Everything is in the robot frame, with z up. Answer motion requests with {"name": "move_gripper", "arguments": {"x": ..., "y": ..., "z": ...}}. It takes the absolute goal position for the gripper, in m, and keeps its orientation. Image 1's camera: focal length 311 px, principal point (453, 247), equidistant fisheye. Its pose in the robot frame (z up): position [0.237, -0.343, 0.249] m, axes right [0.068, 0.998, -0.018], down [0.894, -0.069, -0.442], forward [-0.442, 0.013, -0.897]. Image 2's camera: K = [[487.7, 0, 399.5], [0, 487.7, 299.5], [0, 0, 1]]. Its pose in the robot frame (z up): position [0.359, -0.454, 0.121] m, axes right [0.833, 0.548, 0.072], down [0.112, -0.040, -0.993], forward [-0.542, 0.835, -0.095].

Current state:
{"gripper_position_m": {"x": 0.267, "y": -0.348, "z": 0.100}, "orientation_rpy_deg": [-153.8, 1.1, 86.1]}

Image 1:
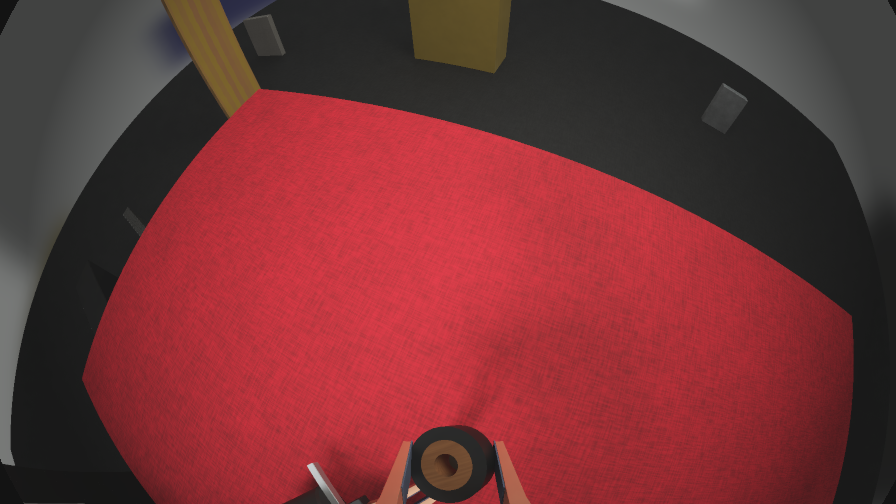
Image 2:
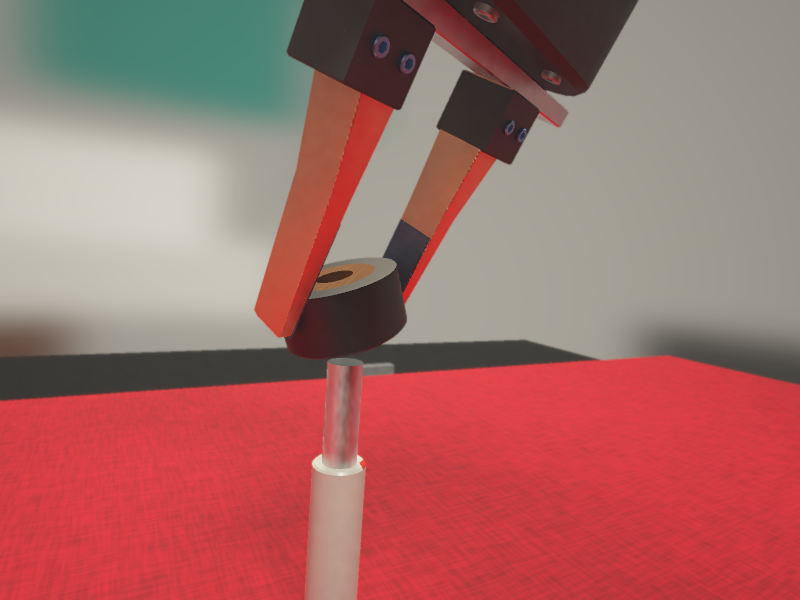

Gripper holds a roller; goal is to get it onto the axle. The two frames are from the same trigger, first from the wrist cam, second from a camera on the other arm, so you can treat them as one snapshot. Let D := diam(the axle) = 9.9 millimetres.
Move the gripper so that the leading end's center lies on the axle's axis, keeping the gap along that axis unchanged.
{"name": "move_gripper", "arguments": {"x": 0.269, "y": -0.351, "z": 0.100}}
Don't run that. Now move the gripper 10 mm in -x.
{"name": "move_gripper", "arguments": {"x": 0.257, "y": -0.348, "z": 0.100}}
